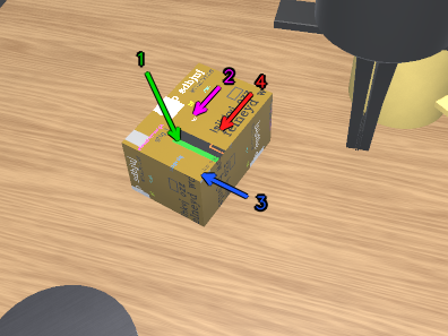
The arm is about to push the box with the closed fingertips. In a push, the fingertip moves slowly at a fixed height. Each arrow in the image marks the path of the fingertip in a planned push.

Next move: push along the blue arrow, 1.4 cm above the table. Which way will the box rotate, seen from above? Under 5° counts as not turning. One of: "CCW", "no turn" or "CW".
CW

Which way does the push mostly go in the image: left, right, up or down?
left

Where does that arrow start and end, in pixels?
From (246, 196) to (204, 175)
